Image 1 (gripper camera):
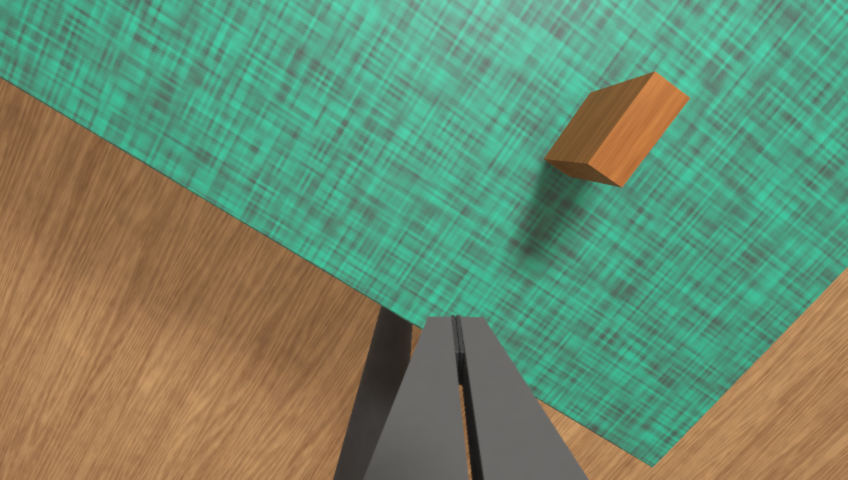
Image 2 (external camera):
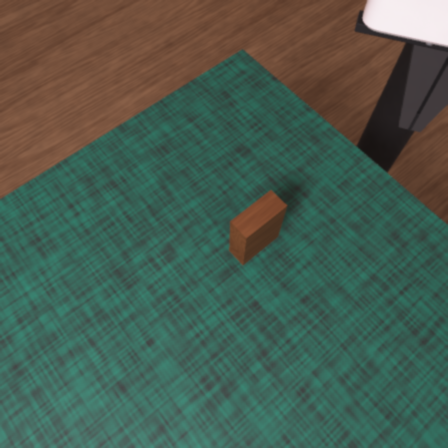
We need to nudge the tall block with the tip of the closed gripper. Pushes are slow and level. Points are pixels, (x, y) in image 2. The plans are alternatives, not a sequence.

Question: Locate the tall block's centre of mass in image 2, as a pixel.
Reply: [256, 229]

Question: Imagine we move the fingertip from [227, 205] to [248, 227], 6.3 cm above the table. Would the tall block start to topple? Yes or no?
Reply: Yes

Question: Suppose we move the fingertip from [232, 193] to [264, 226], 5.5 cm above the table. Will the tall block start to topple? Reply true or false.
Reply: true
